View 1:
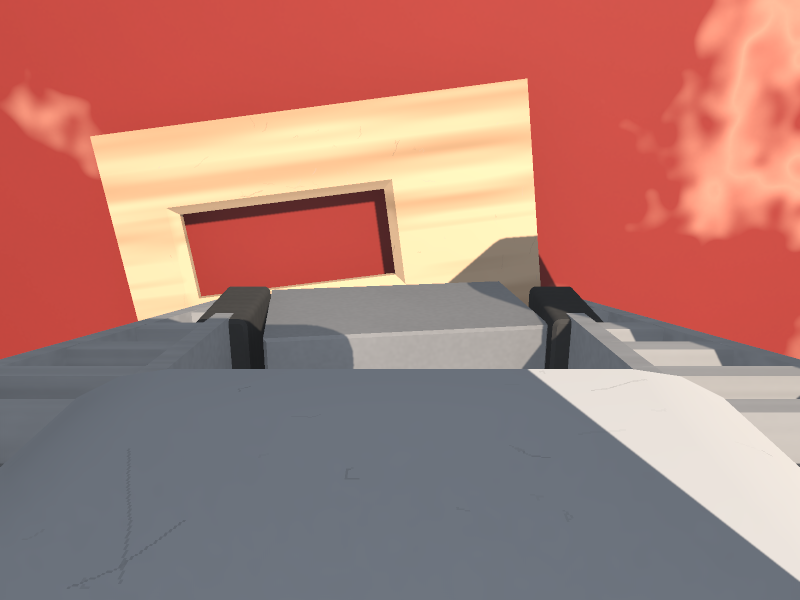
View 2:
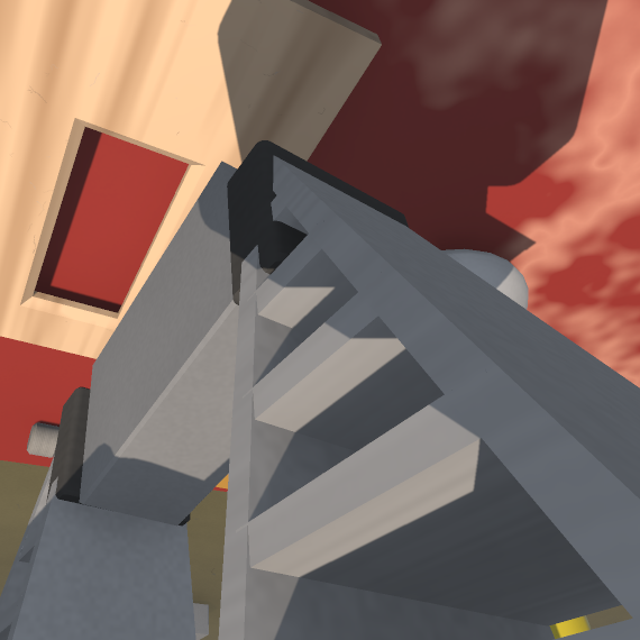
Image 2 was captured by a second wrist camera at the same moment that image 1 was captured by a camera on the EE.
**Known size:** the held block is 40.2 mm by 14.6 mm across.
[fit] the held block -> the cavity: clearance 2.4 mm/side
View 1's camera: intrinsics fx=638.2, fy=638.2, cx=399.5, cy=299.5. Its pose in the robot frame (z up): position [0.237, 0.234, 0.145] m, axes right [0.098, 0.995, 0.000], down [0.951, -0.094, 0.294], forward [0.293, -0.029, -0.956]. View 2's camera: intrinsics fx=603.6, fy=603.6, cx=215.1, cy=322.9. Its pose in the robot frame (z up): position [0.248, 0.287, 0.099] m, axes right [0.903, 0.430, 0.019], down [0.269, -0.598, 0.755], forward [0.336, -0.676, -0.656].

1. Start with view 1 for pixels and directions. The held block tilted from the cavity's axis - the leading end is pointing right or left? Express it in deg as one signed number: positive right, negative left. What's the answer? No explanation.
-8.2

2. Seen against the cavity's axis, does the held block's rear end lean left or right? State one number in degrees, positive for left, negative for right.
-8.2

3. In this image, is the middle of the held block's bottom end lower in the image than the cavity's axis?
yes

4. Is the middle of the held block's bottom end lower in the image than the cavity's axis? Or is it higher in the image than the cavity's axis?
lower

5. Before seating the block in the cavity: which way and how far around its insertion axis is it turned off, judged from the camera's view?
clockwise 7.2°

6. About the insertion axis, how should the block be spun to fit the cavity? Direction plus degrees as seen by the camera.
CCW 7.2°
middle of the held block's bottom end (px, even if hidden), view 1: x=388, y=323
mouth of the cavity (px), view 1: x=287, y=246
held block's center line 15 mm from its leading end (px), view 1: x=399, y=353
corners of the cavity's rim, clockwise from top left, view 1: x=177, y=216, x=383, y=189, x=395, y=276, x=196, y=300
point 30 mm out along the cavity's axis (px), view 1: x=258, y=283
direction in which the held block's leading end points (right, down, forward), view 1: [-0.14, -0.28, 0.95]
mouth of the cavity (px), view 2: x=102, y=243
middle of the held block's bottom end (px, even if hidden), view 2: x=193, y=292
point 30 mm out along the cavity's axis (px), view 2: x=83, y=365
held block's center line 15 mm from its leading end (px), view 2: x=199, y=364
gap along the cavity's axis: 28.2 mm
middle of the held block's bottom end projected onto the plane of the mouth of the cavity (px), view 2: x=194, y=178
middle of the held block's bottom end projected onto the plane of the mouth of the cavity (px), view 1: x=390, y=281

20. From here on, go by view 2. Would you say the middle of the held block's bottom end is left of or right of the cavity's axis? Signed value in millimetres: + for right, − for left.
+15.8

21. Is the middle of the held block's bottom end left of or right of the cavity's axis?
right

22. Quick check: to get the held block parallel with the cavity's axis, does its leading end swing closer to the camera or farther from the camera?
closer

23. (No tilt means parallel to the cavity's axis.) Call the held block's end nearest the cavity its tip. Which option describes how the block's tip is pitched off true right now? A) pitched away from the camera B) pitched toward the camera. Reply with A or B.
A
